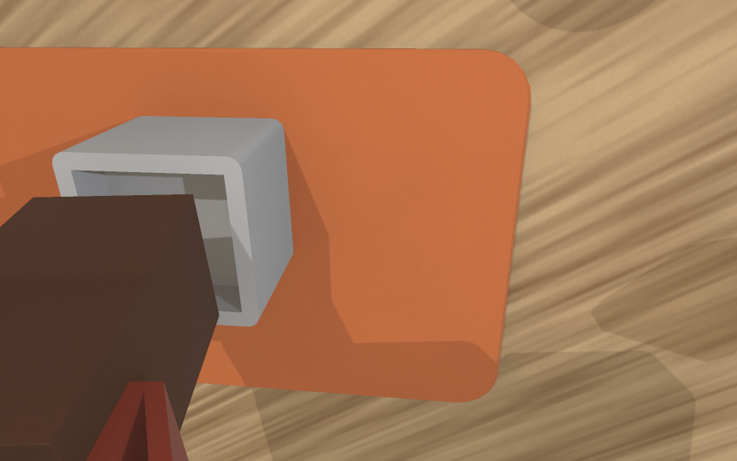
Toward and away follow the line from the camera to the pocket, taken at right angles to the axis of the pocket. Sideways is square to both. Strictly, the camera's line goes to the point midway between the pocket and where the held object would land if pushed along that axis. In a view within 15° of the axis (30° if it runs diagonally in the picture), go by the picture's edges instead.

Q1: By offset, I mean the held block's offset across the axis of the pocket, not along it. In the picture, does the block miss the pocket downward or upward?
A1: It misses upward in the picture.
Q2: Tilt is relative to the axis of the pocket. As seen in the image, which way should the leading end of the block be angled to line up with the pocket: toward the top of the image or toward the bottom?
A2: bottom
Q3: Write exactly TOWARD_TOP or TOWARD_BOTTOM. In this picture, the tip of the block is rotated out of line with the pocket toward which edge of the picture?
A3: TOWARD_TOP
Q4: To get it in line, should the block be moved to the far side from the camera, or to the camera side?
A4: To the camera side, 1.2 mm.
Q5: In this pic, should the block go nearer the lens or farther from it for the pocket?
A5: Nearer
